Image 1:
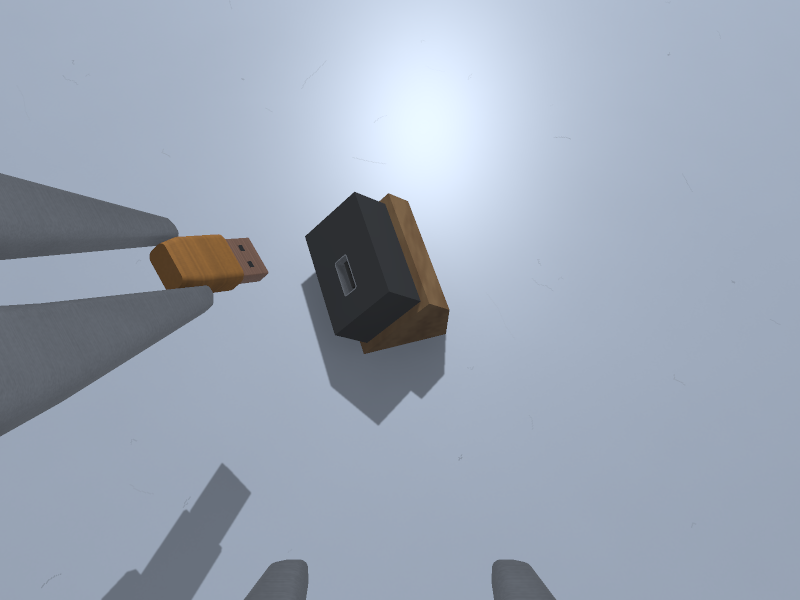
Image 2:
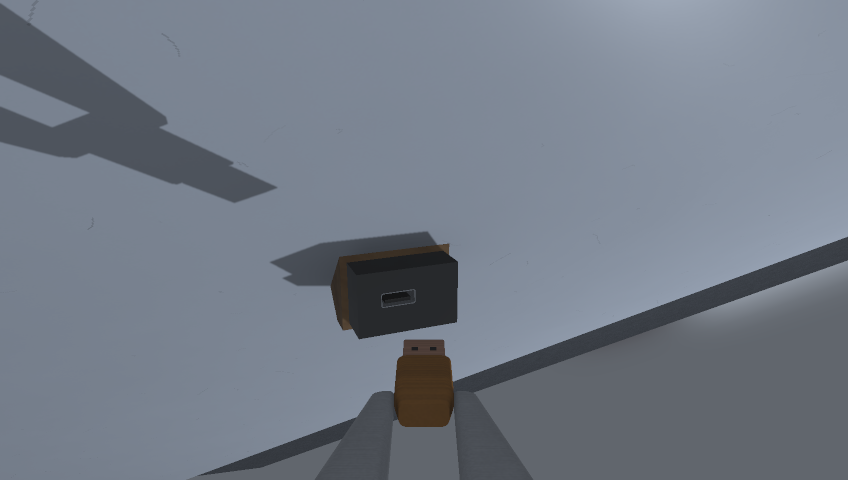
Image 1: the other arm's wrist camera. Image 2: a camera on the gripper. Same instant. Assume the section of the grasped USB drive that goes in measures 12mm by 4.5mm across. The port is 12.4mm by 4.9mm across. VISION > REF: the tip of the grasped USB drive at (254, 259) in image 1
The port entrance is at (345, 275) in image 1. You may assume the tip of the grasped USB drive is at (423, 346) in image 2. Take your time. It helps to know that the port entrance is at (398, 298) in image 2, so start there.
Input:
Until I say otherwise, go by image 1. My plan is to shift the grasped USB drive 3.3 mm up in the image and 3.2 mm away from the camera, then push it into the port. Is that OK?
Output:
Not yet. Swing the grasped USB drive's rear end 14° up in the image and 16° away from the camera, pivoting on its tip. Then make that move, and guide it straight in.
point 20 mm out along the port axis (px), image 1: (297, 260)
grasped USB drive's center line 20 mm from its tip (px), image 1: (204, 264)
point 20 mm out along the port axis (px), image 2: (418, 320)
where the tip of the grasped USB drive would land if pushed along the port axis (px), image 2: (386, 300)
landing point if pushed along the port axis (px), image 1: (349, 287)

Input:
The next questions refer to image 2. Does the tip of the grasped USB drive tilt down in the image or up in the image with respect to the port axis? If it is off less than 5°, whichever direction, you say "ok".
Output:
ok

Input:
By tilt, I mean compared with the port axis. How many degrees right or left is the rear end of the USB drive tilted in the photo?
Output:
21° left.
